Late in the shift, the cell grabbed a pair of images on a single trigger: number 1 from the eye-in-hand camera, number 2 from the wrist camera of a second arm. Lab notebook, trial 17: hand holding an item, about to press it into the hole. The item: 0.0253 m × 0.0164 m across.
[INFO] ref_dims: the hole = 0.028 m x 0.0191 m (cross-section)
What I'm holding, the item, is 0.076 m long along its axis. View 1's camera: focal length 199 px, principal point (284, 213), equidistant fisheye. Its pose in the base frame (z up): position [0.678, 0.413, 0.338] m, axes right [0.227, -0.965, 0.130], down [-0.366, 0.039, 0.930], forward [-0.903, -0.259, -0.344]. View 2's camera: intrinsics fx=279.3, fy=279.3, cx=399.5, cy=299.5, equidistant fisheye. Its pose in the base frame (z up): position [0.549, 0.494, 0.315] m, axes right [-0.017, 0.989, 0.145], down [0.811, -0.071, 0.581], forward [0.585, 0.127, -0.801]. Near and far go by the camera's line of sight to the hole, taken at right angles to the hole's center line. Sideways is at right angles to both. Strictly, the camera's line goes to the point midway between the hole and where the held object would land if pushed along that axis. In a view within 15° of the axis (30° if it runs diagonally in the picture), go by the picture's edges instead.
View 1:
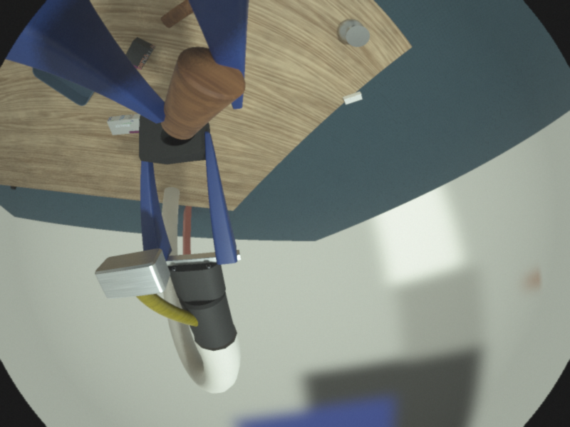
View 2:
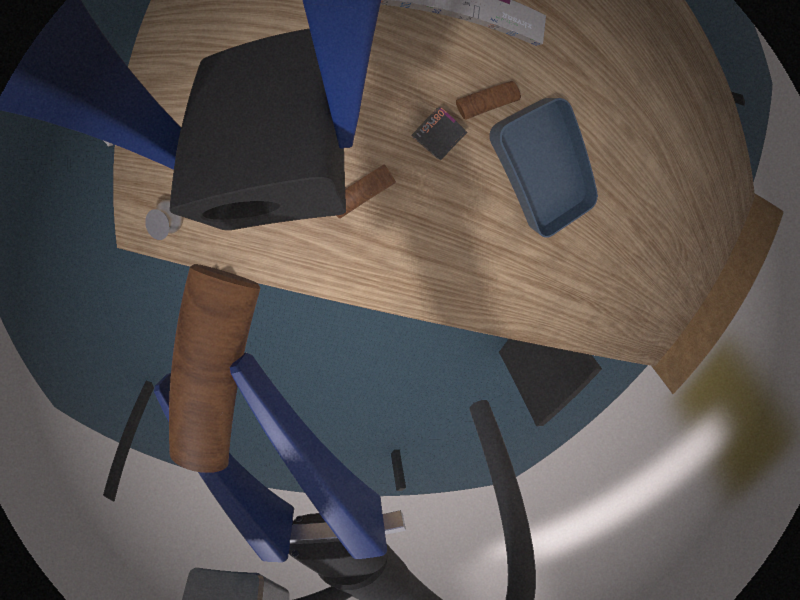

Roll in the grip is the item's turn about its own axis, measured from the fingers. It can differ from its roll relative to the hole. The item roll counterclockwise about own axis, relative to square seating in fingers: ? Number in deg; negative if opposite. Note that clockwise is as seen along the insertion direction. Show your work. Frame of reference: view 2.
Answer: Across its leading end, its midline runs from (194, 264) to (257, 283)
Square in the fingers, that would run from (201, 264) to (254, 284)
So it's rolled about 31° clockwise
So: -31
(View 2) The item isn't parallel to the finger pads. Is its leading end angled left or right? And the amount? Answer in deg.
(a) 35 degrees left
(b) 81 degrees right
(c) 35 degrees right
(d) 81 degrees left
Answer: c
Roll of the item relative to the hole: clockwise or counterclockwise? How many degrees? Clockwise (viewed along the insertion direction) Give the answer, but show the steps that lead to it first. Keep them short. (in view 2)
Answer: Across its leading end, its midline runs from (194, 264) to (257, 283)
Matched to the hole, that would run from (201, 264) to (254, 284)
So it's rolled about 30° clockwise
So: Clockwise, 30 degrees
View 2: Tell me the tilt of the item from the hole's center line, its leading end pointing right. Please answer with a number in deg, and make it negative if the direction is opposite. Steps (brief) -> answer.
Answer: Leading end at (226, 274)
50 mm back along its center line: (201, 408)
If it were straight, that would be at (249, 420)
The difference has a component of 46.4 px left
At about 2.61 px/mm, that's 46.4 / 2.61 = 17.8 mm
Its tail end leans asin(17.8 / 50) = 21° that way, so its leading end points right
So: 21
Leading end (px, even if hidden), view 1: (178, 125)
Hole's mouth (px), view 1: (177, 132)
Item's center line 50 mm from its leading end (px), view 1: (194, 98)
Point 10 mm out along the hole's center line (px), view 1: (173, 129)
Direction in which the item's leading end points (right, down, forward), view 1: [-0.61, -0.16, 0.77]
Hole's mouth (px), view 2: (240, 212)
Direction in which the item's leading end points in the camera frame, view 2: [0.32, -0.95, -0.01]
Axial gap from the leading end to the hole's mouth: 19.3 mm
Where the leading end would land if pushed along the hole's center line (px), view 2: (225, 215)
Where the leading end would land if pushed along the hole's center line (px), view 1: (184, 131)
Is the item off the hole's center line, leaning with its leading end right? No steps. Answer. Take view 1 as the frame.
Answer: No
